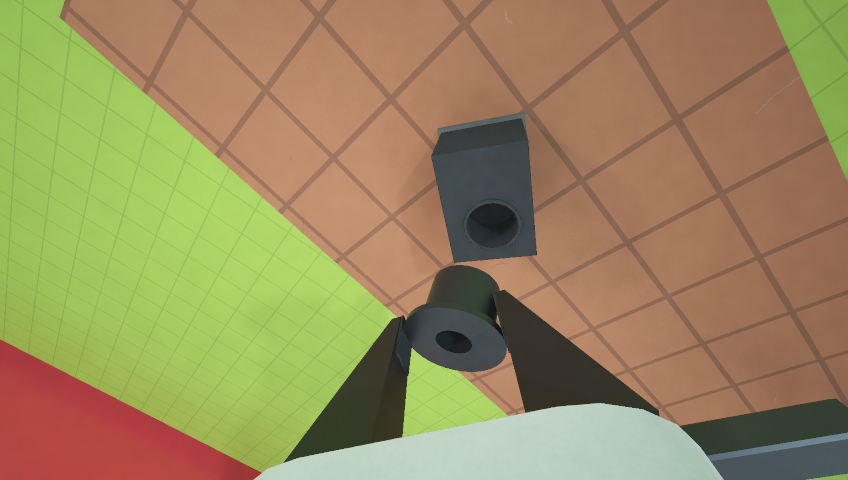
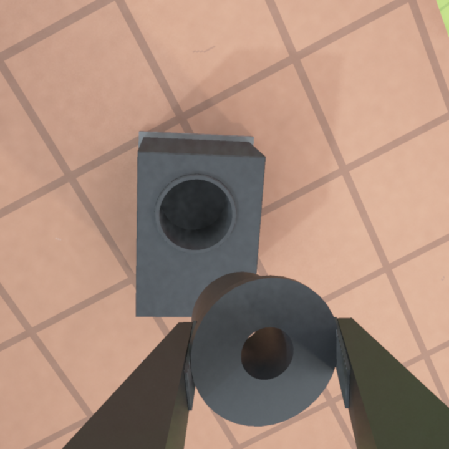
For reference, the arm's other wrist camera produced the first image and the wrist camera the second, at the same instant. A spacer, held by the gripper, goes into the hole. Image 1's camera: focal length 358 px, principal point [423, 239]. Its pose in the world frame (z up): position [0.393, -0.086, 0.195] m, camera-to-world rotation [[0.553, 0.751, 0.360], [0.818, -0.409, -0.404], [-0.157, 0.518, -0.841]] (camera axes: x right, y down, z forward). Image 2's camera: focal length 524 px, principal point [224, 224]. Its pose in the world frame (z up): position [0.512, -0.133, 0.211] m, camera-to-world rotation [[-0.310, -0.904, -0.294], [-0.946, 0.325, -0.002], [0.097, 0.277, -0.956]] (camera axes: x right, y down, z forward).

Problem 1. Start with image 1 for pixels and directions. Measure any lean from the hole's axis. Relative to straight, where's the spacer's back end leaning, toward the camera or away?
It's leaning away from the camera.

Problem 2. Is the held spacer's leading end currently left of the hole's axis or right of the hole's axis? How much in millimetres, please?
9 mm left

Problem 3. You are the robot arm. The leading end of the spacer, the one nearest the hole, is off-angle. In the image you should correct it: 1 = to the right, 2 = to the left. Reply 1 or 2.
2

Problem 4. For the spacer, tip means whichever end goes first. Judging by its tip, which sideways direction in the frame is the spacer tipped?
Right

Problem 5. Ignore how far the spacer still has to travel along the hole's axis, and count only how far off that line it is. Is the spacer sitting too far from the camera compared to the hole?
No

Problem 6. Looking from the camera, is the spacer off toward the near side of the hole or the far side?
Near side
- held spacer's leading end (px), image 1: [465, 289]
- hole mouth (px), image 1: [492, 226]
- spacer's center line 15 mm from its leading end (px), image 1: [457, 326]
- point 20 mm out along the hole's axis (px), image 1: [492, 249]
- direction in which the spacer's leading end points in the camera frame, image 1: [0.26, -0.63, 0.73]
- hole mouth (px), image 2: [195, 215]
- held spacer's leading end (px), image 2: [238, 318]
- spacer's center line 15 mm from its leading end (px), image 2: [258, 342]
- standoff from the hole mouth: 57 mm
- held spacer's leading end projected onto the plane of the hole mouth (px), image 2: [217, 242]
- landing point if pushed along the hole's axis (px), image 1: [472, 211]

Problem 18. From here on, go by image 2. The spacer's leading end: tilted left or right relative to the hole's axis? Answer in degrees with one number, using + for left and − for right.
10

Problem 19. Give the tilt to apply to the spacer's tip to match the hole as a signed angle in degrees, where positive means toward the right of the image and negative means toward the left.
+10°
